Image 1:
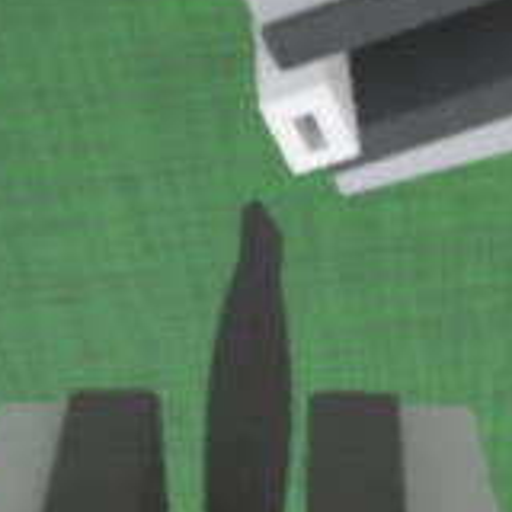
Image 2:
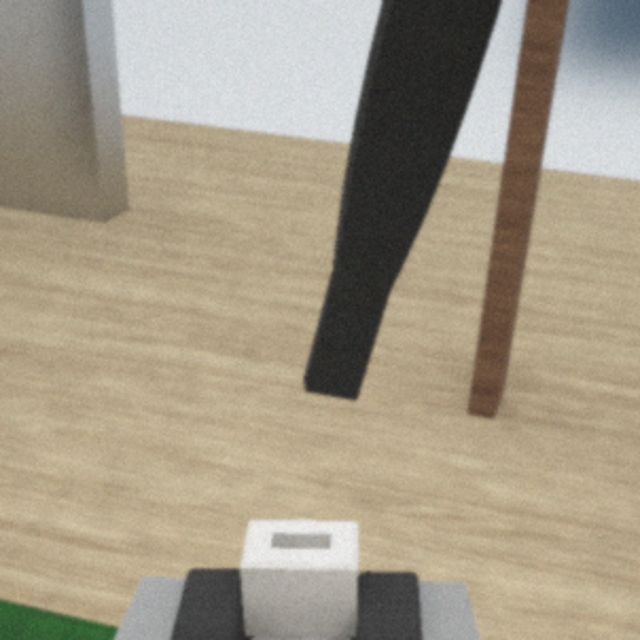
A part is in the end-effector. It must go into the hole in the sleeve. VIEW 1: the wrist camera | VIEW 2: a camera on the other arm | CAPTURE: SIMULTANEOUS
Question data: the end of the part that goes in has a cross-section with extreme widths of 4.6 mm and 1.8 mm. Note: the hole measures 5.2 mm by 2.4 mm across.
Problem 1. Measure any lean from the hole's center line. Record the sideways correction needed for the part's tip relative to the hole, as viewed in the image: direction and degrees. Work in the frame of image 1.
Left, 4°
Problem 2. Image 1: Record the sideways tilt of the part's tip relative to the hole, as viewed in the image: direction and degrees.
Right, 4°
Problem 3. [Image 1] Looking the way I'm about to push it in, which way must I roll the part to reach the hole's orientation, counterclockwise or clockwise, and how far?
Clockwise, 9°.
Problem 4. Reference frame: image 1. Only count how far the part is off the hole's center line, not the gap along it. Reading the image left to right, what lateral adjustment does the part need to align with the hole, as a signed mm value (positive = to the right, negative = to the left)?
+5.2 mm
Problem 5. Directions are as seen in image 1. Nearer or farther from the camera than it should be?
nearer
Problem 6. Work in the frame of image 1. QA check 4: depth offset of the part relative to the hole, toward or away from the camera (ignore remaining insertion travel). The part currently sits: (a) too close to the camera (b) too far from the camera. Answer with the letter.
a
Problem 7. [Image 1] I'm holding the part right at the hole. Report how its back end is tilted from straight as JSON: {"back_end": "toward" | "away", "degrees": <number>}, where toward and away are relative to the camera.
{"back_end": "toward", "degrees": 14}
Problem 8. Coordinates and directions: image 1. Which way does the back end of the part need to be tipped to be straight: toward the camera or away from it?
The back end needs to be tipped away from the camera.
